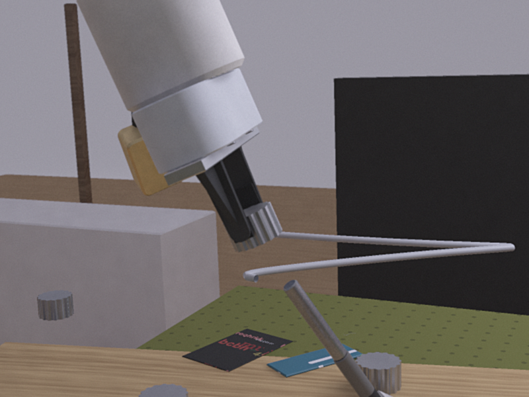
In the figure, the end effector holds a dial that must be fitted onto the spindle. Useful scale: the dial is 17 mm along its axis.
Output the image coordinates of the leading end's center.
(259, 240)
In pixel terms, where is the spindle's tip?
(289, 284)
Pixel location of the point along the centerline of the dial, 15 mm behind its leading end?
(247, 215)
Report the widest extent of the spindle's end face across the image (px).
14 px
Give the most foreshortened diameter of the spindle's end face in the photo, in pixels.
5 px
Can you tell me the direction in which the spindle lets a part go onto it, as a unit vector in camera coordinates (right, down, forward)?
[0.55, 0.79, 0.28]
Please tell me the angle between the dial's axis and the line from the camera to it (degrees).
79°
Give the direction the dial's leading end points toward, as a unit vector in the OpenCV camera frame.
[0.40, 0.90, 0.14]
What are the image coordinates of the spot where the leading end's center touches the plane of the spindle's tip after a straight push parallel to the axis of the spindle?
(288, 282)
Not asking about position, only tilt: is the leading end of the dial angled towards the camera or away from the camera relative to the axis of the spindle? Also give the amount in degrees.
Towards, 8°
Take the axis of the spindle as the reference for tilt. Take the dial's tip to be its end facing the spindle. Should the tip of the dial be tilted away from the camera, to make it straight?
Yes
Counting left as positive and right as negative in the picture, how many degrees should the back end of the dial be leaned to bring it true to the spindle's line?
11°
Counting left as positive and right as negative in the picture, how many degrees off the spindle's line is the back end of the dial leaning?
-11°
